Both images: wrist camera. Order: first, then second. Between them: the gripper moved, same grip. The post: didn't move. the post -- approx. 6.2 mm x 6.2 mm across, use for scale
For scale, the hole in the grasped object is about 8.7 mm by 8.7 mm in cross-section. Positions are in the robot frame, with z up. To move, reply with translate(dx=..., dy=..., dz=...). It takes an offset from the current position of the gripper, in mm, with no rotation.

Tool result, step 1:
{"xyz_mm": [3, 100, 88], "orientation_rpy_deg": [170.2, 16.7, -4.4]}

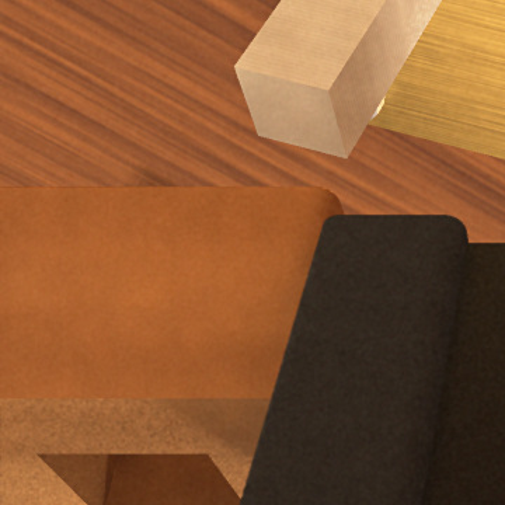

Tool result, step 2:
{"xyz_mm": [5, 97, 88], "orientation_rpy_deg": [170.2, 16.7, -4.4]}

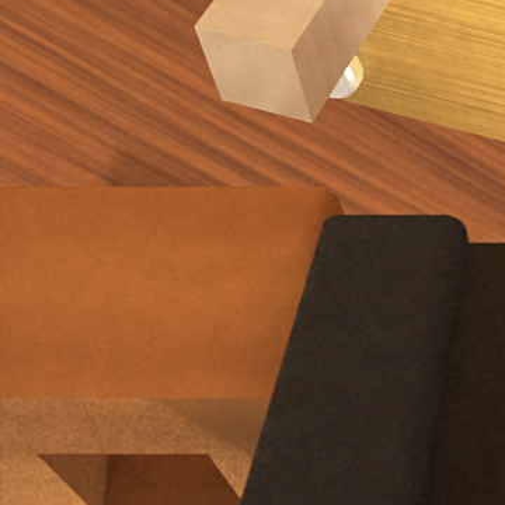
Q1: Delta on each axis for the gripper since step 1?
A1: [2, -3, 0]
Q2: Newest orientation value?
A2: [170.2, 16.7, -4.4]
